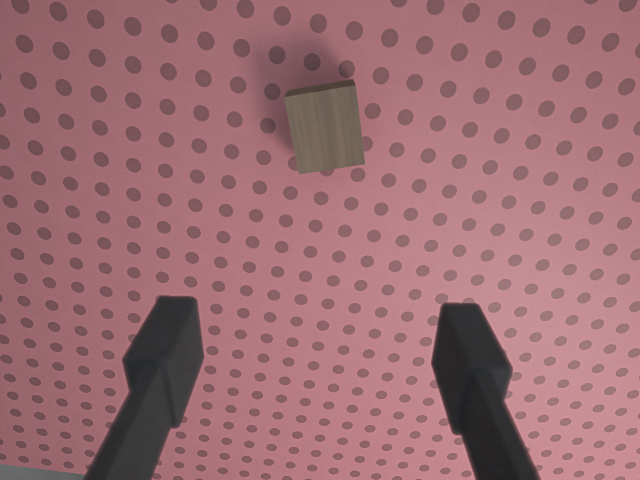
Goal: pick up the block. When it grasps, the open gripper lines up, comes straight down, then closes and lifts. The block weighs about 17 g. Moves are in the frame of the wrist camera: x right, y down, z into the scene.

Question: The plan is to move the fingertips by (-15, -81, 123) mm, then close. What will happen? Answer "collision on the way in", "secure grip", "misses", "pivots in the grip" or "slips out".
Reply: collision on the way in

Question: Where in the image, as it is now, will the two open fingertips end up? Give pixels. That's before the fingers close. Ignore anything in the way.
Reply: (234, 126) and (345, 129)

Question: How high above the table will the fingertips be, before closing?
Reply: 2 mm
